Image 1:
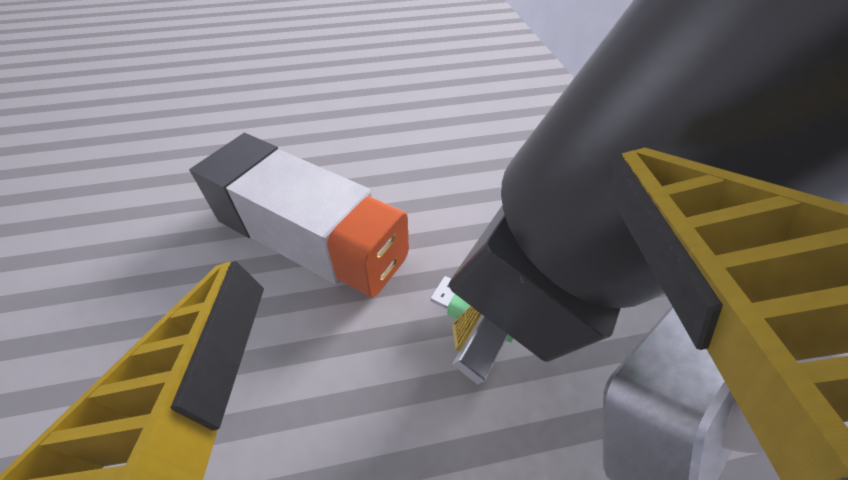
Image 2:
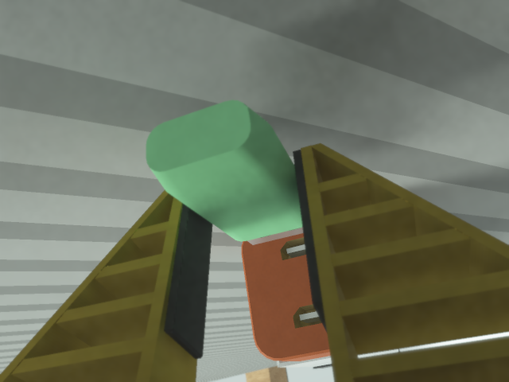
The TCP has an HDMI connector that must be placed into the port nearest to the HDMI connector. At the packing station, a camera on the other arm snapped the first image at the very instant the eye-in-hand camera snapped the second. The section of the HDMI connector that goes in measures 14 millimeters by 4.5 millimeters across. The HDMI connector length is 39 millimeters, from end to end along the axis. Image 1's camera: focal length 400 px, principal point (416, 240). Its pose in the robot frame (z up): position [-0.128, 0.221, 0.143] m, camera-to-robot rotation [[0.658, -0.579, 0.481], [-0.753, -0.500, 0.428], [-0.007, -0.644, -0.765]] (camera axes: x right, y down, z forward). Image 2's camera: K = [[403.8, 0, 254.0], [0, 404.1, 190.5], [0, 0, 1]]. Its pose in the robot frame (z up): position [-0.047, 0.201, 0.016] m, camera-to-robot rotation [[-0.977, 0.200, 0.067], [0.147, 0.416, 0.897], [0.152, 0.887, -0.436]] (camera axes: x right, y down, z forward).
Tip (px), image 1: (437, 289)
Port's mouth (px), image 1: (389, 269)
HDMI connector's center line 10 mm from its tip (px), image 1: (456, 298)
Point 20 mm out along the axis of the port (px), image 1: (424, 287)
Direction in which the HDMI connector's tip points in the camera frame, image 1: [-0.87, -0.38, 0.32]
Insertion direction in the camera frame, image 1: [-0.85, -0.40, 0.34]
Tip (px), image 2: (283, 227)
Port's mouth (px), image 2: (305, 245)
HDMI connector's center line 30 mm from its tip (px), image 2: (225, 167)
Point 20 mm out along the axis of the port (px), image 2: (288, 222)
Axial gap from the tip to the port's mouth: 26.9 mm
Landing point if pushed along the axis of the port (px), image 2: (307, 257)
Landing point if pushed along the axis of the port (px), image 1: (388, 264)

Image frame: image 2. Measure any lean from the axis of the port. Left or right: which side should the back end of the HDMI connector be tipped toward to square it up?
Right

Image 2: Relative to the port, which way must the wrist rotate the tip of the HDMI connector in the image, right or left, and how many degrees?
Left, 2 degrees

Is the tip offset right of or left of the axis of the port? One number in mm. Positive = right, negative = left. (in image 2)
0.4

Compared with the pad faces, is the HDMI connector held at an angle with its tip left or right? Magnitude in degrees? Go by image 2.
Right, 2 degrees
